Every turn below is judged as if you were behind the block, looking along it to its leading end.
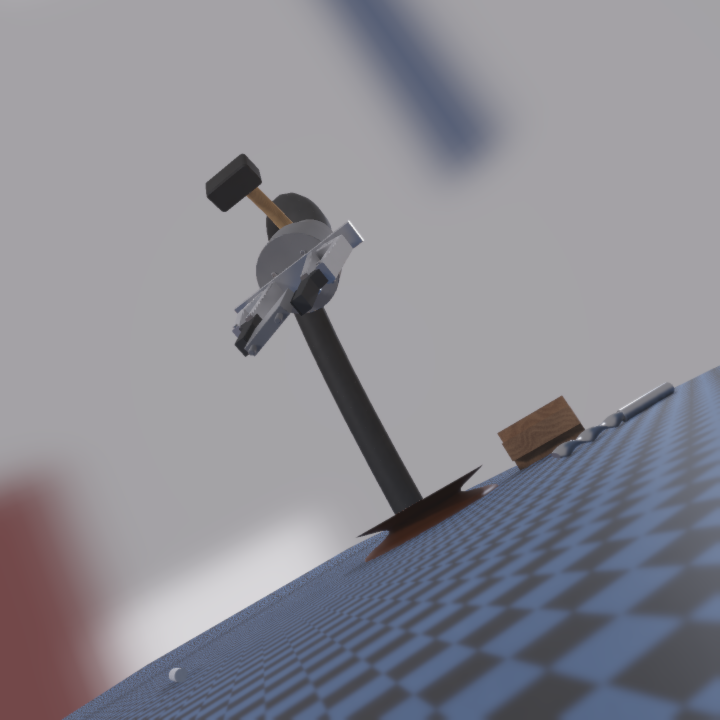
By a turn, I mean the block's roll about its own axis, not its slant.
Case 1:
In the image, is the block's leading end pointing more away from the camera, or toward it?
toward

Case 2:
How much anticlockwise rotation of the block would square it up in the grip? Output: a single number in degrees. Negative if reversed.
13

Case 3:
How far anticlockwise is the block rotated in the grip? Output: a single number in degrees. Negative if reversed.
-13
